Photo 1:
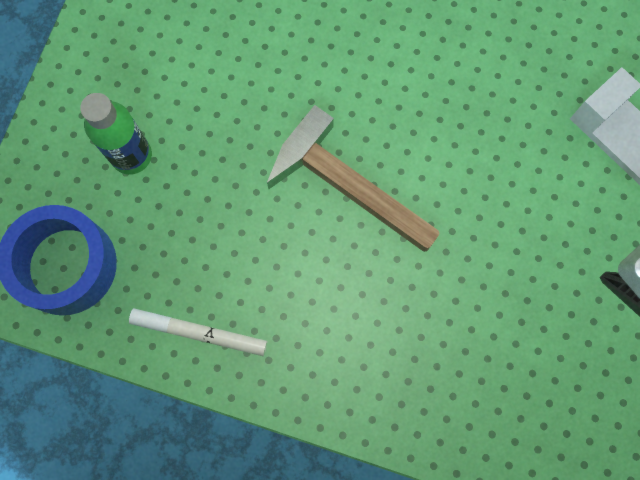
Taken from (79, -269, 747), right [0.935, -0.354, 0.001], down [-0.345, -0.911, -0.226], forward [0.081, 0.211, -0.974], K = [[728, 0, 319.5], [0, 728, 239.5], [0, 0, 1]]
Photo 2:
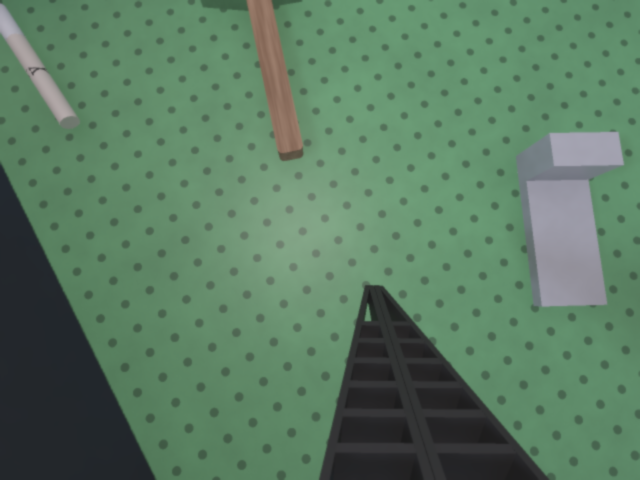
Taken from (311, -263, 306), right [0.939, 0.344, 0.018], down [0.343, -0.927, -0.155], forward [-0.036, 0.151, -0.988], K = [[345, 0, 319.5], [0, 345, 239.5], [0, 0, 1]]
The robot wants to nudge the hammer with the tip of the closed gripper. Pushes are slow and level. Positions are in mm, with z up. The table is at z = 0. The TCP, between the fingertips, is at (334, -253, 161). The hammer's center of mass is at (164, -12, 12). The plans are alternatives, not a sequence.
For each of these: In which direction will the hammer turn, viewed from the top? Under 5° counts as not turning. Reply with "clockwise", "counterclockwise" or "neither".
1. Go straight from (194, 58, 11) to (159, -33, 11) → clockwise
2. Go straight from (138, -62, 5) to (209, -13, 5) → counterclockwise
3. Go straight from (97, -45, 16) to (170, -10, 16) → neither
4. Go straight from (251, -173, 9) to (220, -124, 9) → neither
